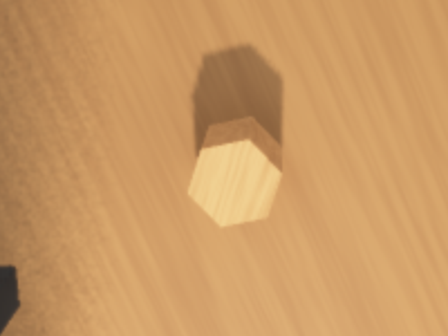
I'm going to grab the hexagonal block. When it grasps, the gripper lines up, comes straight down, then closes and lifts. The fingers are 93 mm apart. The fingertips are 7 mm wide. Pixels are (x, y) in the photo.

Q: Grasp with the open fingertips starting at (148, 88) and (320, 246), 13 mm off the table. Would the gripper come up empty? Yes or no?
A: No
